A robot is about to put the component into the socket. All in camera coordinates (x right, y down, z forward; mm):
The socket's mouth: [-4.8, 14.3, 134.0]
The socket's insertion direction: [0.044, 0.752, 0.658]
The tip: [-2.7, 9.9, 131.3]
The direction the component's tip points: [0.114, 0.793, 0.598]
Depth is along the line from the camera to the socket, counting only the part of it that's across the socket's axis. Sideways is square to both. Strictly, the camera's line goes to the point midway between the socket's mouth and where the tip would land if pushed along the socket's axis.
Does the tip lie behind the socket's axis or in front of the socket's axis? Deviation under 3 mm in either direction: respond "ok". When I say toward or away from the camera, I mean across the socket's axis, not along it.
ok
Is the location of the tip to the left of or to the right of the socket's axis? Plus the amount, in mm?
Right, 2 mm
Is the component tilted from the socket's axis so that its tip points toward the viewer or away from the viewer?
Toward
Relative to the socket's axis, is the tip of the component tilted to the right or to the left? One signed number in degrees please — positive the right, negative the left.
4
